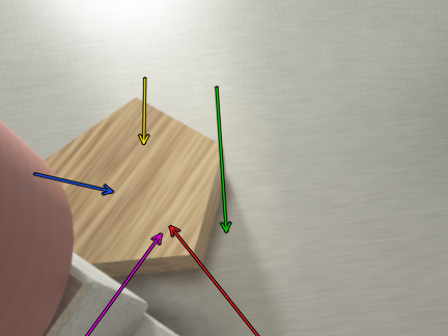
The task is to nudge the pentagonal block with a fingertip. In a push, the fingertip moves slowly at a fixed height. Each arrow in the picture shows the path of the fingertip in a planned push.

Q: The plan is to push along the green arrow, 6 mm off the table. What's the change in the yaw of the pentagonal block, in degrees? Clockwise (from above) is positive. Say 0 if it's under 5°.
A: 34
